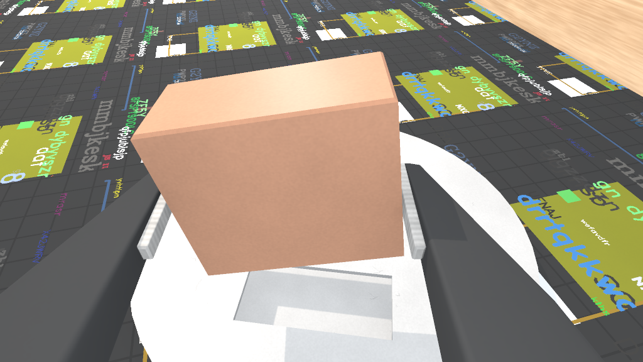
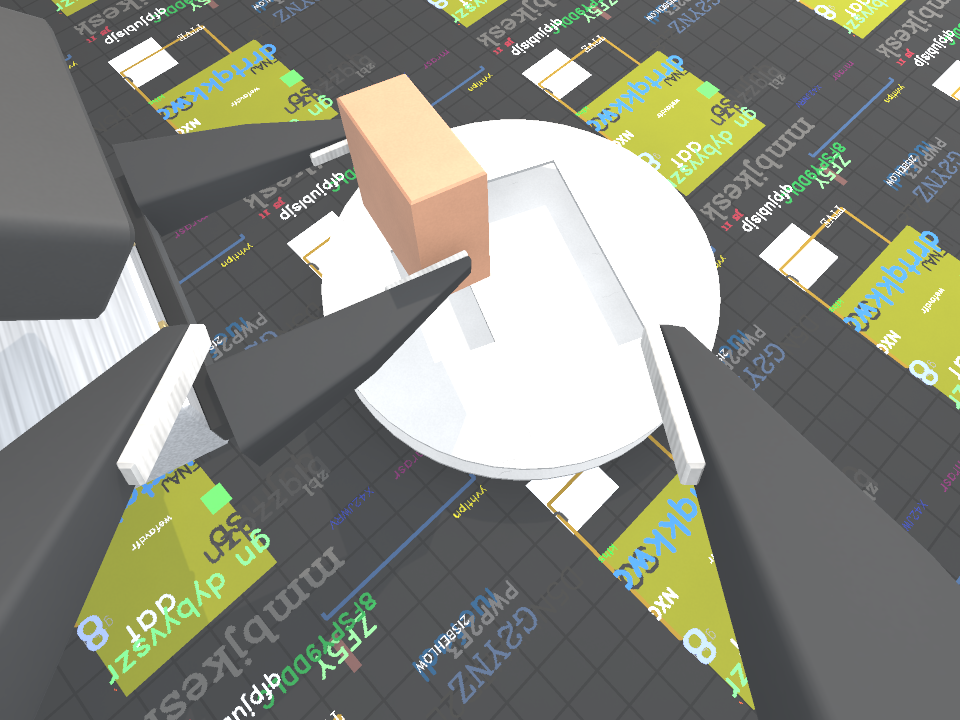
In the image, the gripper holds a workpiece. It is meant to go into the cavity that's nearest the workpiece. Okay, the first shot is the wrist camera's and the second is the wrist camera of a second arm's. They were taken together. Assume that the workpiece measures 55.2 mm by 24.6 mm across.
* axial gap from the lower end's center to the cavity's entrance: 41 mm
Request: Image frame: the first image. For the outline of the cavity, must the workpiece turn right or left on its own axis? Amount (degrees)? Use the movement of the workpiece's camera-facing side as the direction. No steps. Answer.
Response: left, 8°
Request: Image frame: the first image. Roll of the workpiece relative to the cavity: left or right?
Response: right
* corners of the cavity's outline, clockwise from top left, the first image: (252, 260), (392, 275), (392, 340), (233, 320)
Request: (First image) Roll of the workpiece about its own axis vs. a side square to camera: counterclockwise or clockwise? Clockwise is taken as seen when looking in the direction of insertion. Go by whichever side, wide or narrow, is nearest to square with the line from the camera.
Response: clockwise
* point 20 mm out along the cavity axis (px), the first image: (315, 265)
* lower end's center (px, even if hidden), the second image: (424, 240)
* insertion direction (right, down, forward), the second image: [-0.02, 0.39, 0.92]
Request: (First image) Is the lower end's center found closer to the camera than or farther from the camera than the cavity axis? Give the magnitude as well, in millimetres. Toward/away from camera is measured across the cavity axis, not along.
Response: closer, 4 mm
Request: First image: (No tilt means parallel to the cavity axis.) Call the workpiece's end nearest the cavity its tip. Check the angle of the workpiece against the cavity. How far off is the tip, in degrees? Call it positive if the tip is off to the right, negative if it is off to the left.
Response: +9°
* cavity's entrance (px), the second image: (441, 294)
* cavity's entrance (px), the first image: (316, 296)
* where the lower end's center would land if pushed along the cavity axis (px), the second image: (430, 293)
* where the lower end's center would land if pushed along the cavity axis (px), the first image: (308, 305)
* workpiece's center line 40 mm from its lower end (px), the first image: (274, 121)
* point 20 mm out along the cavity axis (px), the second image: (439, 270)
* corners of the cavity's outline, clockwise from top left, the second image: (390, 250), (447, 232), (495, 341), (434, 363)
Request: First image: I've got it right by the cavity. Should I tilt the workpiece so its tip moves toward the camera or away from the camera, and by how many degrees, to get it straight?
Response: Tip away from the camera, 2°
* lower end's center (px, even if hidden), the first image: (305, 234)
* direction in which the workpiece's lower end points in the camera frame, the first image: [0.16, 0.76, 0.63]
